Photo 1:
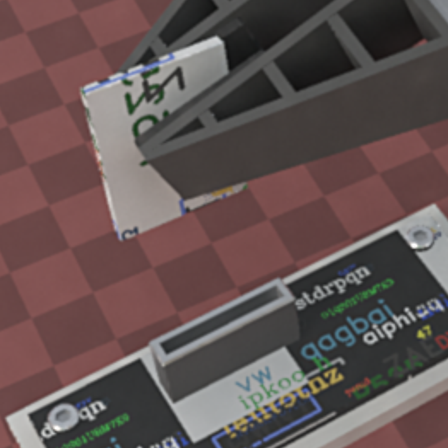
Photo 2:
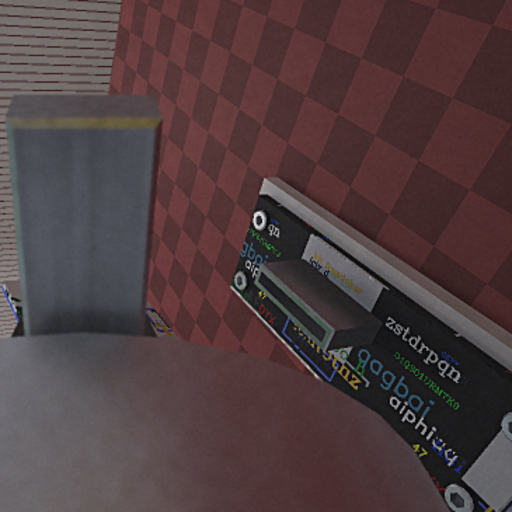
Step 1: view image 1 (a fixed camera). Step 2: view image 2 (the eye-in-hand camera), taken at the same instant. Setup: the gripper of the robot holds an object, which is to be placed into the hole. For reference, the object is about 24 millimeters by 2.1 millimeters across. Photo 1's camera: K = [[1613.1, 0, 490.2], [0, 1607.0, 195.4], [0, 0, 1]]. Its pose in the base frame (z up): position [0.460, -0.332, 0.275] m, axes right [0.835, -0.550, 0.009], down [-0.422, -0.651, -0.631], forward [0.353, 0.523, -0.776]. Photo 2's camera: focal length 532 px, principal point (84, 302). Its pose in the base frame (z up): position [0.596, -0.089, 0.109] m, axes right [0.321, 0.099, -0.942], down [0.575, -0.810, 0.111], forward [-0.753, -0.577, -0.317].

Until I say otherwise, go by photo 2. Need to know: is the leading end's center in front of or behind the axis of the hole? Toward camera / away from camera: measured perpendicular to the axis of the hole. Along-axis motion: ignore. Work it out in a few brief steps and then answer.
Photo 2: leading end at (154, 313), hole at (289, 304)
Photo 1: leading end at (183, 211), hole at (222, 319)
Let g be the gap along the axis, d the offset away from photo 2's camera, and s the offset downward in photo 2
s ≈ -2.0 mm
In photo 2 it looks 28.0 mm out along the axis: 0.77 g + 0.63 d + 0.01 s = 28.0
In photo 1 it looks 19.8 mm out along the axis: 0.58 g - 0.69 d - 0.43 s = 19.8
Solving: g = 34.9 mm, d = 1.9 mm
So: Behind

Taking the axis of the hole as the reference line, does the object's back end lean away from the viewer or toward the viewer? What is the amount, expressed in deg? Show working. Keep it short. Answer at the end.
Leading end at (154, 313)
30 mm back along its center line: (27, 318)
If it were straight, that would be at (22, 330)
The difference has a component of 4.4 px toward the viewer
At about 1.04 px/mm, that's 4.4 / 1.04 = 4.2 mm
Its back end leans asin(4.2 / 30) = 8° that way, so its leading end points away from the viewer
So: Toward, 8°

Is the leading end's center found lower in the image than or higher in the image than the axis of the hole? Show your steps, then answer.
Leading end at (154, 313), hole at (289, 304)
Gap along the axis ≈ 34.7 mm
Pushed straight in, it lands at (282, 297)
Its miss has a component of 8.3 px toward the top of the picture
Scale that way ≈ 4.14 px/mm
Offset = 8.3 / 4.14 = 2.0 mm
So: Higher

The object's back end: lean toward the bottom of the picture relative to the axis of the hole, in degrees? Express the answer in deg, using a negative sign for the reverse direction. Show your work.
Leading end at (154, 313)
30 mm back along its center line: (27, 318)
If it were straight, that would be at (22, 330)
The difference has a component of 11.6 px toward the top of the picture
At about 4.96 px/mm, that's 11.6 / 4.96 = 2.3 mm
Its back end leans asin(2.3 / 30) = 4° that way, so its leading end points toward the bottom of the picture
So: -4
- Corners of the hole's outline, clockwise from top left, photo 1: (158, 343), (276, 284), (284, 296), (166, 355)
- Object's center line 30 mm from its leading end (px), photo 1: (154, 74)
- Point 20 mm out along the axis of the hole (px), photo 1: (209, 256)
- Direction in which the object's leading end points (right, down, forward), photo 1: [0.03, 0.74, 0.67]
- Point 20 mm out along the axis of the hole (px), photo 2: (217, 314)
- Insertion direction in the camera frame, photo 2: [0.94, -0.11, 0.32]
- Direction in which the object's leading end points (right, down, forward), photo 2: [0.90, -0.02, 0.44]
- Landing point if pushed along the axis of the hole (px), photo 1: (208, 324)
